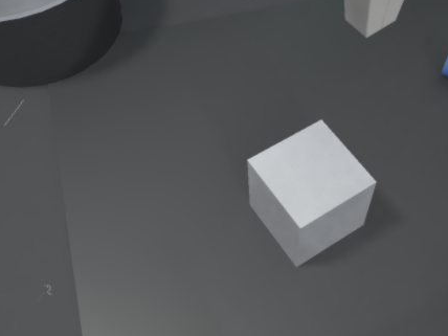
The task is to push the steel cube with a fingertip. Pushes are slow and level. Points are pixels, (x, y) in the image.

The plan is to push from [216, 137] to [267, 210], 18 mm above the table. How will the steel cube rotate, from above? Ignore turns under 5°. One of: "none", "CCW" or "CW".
CCW
